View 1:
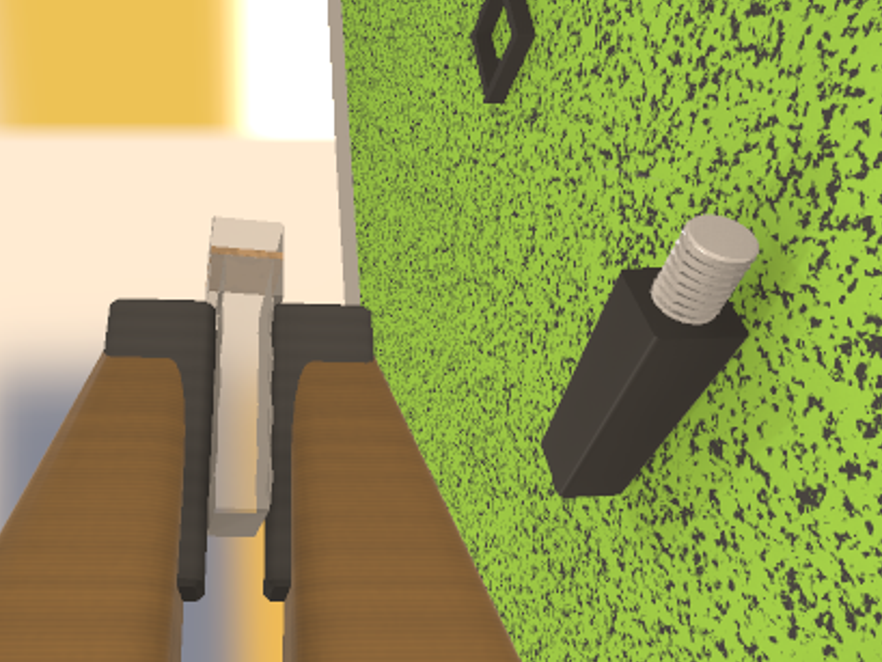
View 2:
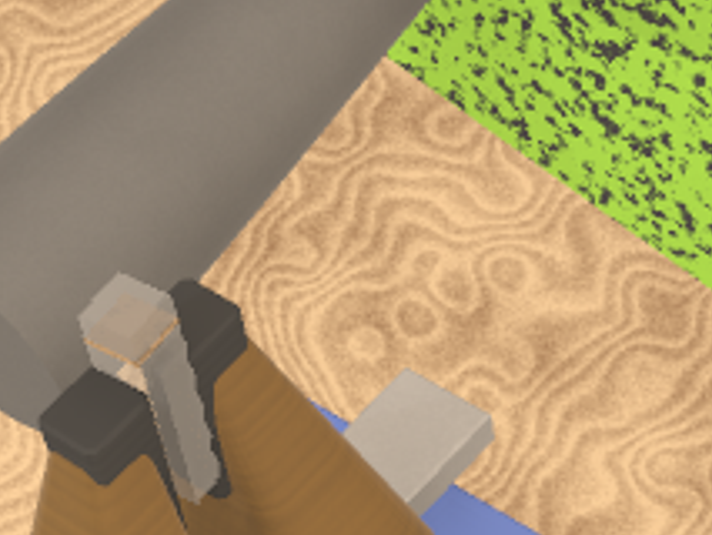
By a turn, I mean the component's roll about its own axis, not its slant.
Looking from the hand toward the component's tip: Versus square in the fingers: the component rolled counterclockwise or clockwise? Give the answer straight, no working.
Clockwise

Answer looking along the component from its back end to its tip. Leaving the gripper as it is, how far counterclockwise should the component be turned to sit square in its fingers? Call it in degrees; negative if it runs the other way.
+5

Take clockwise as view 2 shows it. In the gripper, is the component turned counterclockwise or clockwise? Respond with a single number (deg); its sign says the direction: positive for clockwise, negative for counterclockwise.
-5
